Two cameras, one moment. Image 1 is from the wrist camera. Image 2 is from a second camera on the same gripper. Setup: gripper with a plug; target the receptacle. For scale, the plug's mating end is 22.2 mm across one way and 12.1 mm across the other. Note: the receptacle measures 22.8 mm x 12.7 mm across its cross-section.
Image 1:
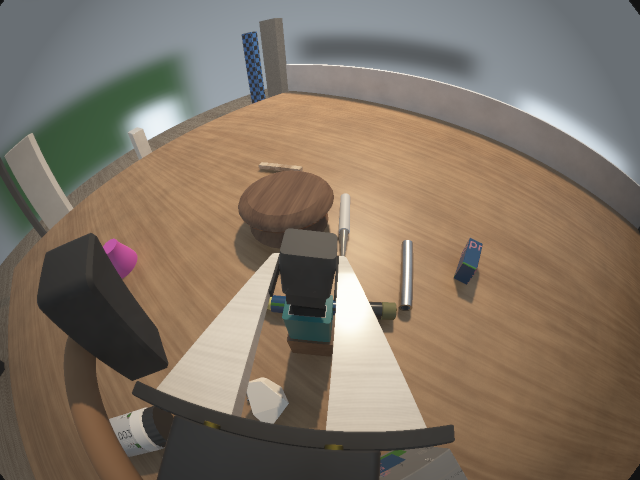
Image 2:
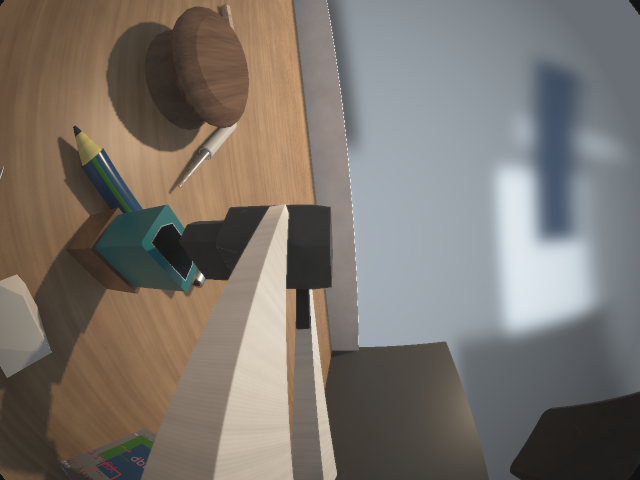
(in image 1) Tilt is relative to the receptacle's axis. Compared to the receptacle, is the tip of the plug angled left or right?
Left.

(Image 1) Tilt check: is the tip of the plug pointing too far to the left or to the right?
left

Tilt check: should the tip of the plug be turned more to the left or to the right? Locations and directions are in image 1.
right
